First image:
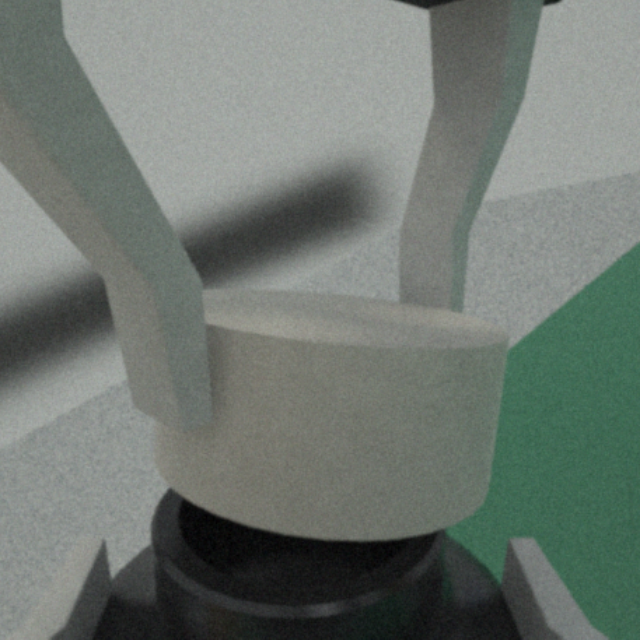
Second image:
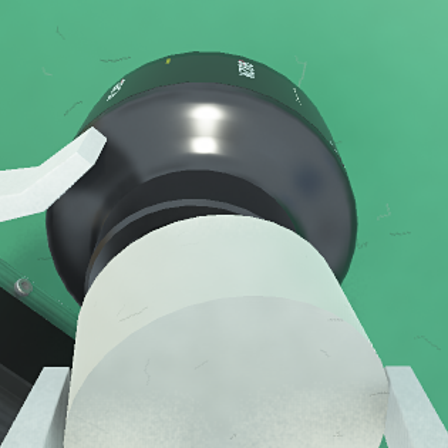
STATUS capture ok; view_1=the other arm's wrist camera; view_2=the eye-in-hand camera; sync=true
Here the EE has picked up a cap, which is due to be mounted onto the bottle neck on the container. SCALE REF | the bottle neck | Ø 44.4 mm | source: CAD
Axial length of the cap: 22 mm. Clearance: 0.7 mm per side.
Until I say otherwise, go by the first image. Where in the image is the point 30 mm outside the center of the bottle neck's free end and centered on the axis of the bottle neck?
(294, 314)
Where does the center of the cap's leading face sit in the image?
(319, 454)
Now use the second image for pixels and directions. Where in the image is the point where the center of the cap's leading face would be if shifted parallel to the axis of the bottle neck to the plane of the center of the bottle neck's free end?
(213, 305)
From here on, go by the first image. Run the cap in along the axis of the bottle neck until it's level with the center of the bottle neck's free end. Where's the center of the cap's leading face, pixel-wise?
(320, 495)
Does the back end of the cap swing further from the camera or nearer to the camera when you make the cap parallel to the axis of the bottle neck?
Nearer
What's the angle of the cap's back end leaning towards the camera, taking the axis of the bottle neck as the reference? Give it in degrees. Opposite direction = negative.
-7
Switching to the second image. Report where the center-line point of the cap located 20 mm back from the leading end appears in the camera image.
(230, 420)
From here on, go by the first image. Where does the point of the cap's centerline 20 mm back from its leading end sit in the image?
(332, 326)
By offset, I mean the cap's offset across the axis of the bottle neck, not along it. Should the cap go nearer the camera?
Yes
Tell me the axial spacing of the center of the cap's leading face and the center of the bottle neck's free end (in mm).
7.1 mm
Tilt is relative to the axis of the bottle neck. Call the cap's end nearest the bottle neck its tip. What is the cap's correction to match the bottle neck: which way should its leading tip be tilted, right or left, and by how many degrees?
Right, 6 degrees
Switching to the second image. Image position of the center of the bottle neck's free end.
(196, 300)
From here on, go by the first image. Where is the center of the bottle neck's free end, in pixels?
(298, 501)
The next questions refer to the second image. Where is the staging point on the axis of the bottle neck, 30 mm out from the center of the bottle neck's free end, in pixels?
(185, 433)
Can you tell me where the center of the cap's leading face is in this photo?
(212, 331)
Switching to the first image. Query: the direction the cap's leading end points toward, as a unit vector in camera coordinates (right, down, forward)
[-0.09, 0.99, 0.13]
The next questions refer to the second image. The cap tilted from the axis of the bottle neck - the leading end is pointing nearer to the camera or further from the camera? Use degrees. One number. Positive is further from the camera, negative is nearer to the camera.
1
